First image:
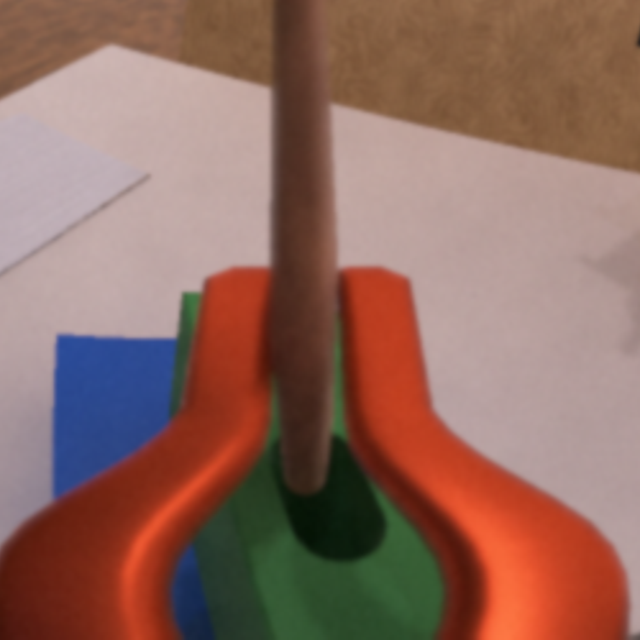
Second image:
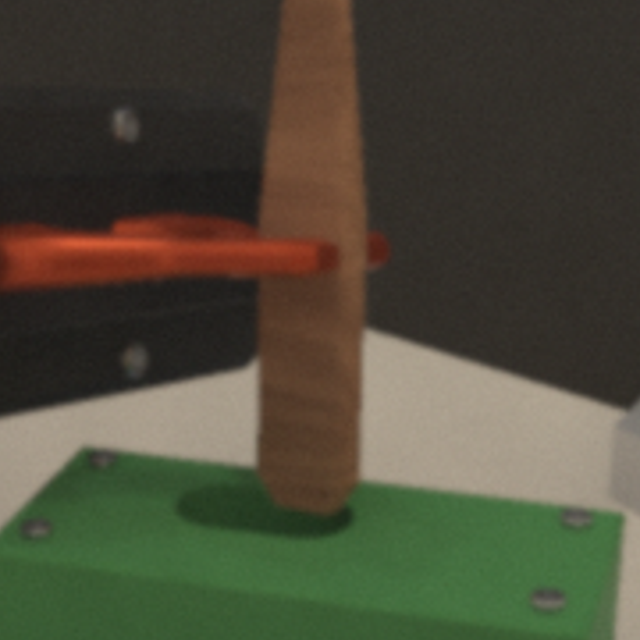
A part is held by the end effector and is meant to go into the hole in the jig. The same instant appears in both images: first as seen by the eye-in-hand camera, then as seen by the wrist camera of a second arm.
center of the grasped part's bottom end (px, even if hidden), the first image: (310, 457)
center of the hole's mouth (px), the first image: (326, 490)
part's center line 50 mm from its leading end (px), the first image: (304, 177)
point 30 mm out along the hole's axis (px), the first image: (390, 349)
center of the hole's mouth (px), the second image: (263, 510)
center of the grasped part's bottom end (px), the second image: (306, 507)
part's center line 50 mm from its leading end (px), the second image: (314, 103)
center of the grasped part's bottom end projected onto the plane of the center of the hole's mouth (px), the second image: (306, 513)
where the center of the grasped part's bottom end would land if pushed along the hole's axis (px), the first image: (309, 460)
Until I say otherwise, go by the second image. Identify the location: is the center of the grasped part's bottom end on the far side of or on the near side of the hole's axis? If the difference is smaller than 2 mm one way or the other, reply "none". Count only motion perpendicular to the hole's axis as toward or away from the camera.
none
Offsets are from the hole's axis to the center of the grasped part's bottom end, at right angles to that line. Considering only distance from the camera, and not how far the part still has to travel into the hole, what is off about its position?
It is too close to the camera
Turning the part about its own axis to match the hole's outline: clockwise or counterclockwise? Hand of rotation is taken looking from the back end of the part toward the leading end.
counterclockwise
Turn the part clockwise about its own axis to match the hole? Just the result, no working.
no
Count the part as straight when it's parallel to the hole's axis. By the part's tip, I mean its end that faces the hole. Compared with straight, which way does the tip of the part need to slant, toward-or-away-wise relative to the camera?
Away from the camera
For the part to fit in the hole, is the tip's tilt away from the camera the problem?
No
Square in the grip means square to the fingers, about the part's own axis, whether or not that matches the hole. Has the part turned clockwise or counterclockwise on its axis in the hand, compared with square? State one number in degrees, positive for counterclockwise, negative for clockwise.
-8
